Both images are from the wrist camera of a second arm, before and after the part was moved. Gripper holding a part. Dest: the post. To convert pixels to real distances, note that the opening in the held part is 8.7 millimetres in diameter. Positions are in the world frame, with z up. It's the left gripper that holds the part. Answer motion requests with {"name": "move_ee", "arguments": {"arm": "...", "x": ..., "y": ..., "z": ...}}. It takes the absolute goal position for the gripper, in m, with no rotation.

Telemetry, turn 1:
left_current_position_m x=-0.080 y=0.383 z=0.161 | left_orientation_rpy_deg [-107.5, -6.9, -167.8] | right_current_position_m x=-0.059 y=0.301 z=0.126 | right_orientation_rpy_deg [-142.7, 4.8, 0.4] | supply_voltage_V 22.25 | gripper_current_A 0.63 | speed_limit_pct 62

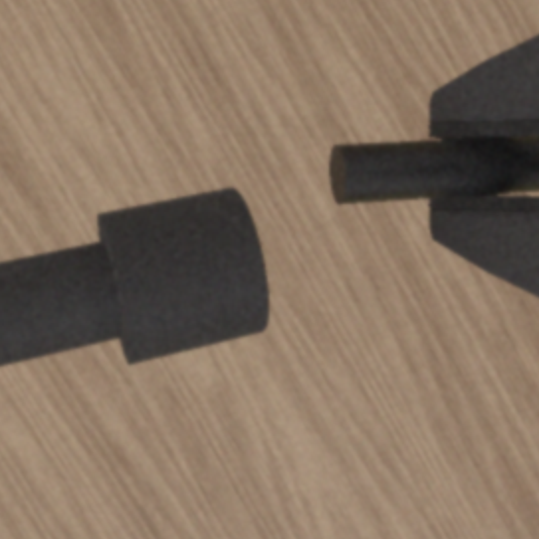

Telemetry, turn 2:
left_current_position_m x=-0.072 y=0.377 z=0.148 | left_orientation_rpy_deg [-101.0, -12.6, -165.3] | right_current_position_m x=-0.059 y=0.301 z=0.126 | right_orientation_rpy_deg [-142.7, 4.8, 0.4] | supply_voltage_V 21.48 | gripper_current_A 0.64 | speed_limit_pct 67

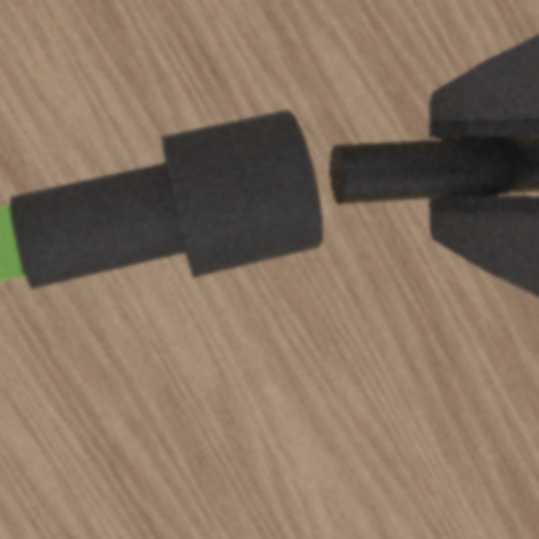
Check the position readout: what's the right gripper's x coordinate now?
-0.059 m
